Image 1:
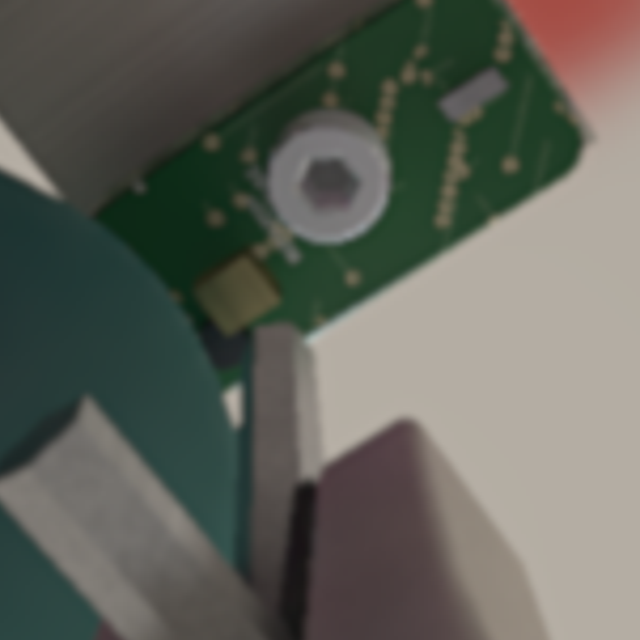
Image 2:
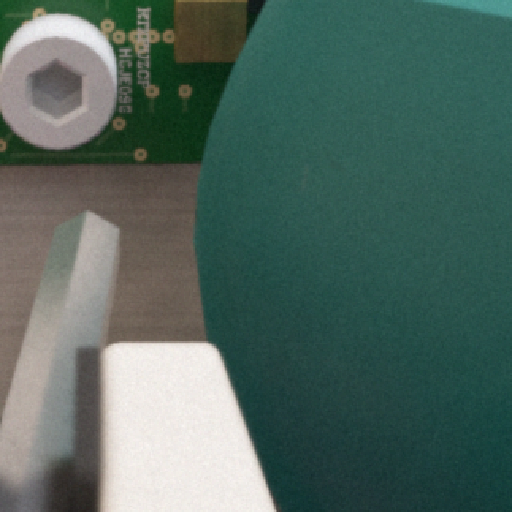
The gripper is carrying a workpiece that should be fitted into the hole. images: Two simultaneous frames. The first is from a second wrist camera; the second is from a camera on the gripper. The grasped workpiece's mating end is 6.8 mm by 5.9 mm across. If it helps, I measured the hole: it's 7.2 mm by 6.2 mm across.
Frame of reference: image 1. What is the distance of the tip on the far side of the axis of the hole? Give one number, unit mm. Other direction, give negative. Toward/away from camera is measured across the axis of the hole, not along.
3.6
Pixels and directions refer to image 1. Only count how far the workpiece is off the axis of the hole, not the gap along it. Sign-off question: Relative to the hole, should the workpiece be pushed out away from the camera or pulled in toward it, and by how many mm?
In toward the camera, 3.6 mm
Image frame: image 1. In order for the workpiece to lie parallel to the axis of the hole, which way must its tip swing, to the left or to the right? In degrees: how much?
4 deg right
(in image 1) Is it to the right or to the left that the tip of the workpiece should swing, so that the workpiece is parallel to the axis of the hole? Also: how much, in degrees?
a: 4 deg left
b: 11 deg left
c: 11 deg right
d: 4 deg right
d
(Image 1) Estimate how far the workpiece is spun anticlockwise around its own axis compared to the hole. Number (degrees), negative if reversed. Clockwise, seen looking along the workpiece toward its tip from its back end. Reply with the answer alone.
0
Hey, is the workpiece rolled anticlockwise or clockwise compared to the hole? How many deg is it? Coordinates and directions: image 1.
0 deg
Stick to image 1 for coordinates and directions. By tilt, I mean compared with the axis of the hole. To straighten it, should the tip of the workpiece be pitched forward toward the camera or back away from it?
The tip should be pitched forward toward the camera.
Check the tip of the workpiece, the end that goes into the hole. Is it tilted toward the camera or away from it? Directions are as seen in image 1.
Away from it
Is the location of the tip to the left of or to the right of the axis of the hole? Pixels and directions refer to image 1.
left
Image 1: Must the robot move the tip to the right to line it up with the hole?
yes
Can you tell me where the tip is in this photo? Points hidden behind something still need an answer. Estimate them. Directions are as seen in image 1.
(277, 353)
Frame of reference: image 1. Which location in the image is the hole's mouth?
(326, 183)
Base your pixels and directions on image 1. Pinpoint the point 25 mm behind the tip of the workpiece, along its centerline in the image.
(280, 461)
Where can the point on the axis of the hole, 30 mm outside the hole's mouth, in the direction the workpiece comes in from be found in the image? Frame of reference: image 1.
(316, 257)
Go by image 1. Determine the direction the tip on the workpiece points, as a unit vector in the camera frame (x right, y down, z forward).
[-0.06, -0.46, 0.88]
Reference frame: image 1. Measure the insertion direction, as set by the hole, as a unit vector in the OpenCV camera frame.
[0.01, -0.49, 0.87]
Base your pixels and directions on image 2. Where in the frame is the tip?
(88, 243)
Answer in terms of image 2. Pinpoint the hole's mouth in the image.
(57, 93)
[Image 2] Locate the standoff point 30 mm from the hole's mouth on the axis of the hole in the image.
(50, 179)
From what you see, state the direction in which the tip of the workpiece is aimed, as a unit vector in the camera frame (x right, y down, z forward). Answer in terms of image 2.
[0.09, -0.47, 0.88]
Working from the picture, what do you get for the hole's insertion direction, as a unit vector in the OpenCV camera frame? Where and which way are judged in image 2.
[0.01, -0.49, 0.87]
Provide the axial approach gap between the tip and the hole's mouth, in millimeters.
49.8
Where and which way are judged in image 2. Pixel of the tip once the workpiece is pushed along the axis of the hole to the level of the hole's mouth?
(90, 85)
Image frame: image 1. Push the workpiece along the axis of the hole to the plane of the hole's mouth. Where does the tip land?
(304, 208)
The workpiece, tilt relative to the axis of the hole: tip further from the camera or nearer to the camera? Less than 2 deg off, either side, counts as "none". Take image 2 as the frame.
none
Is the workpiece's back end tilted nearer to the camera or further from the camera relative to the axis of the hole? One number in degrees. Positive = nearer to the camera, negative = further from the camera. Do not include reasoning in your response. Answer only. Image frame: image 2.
1
